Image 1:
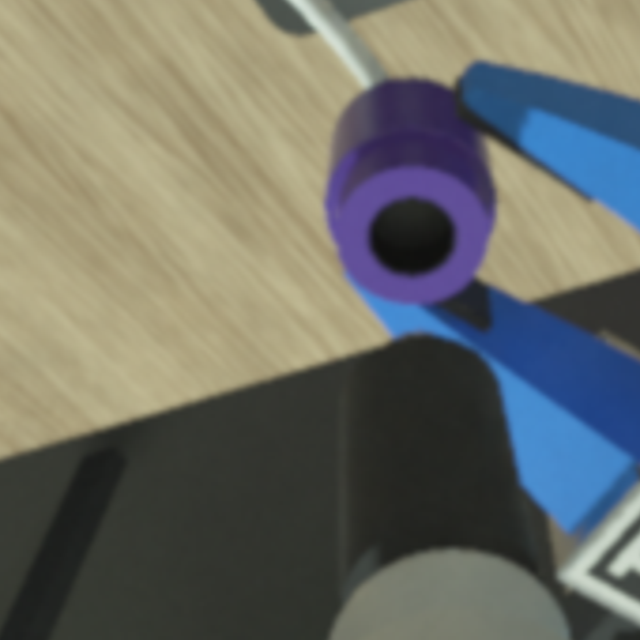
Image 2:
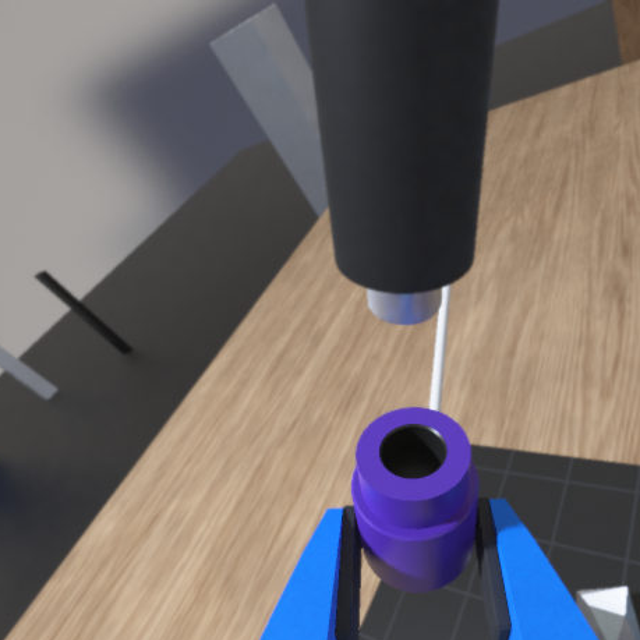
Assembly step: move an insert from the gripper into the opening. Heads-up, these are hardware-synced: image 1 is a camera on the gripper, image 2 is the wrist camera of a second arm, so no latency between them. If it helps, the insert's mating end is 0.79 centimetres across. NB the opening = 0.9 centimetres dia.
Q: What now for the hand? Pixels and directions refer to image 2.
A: It's lined up and straight, so slide it straight in.
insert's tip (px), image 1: (418, 367)
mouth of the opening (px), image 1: (412, 237)
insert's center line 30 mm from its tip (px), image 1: (443, 597)
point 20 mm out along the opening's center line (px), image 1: (415, 334)
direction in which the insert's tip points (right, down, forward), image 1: [-0.06, -0.40, 0.91]
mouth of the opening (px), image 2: (413, 449)
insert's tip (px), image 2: (405, 303)
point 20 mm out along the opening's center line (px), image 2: (406, 341)
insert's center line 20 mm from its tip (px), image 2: (402, 102)
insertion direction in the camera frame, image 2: [0.04, 0.76, 0.65]
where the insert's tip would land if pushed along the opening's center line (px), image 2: (413, 450)
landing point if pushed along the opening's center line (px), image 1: (413, 238)
